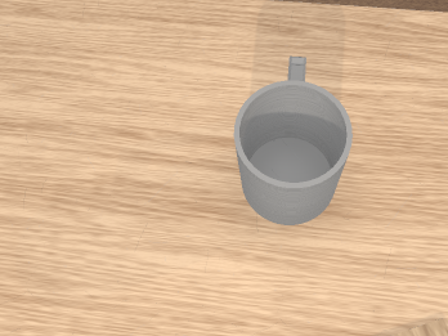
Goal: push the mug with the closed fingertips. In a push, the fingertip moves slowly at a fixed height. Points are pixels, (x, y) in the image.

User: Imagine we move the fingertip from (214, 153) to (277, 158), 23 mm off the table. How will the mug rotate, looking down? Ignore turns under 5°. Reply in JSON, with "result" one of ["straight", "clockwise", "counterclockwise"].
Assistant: {"result": "straight"}
